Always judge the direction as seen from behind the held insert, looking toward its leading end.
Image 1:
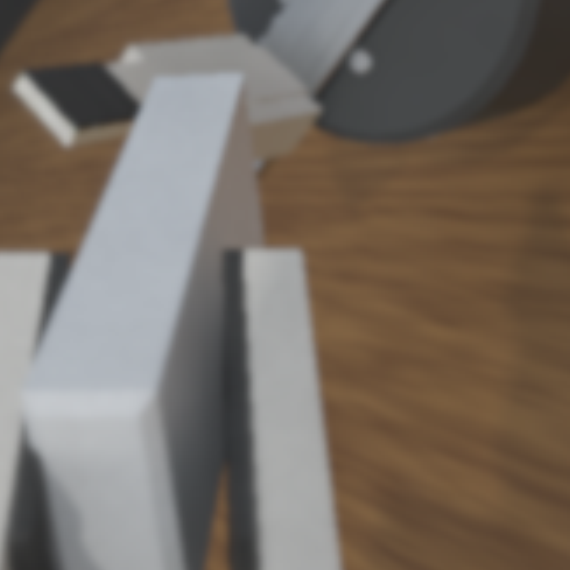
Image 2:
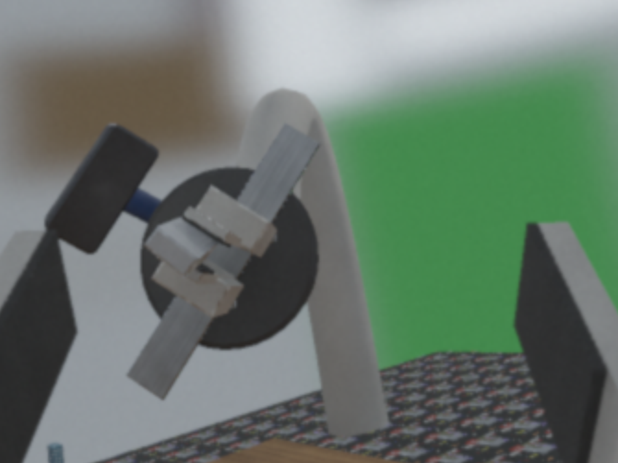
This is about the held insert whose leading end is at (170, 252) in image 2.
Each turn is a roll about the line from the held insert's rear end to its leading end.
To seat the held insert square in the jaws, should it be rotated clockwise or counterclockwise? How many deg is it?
clockwise, 6.0°
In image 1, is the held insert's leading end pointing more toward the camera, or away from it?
away
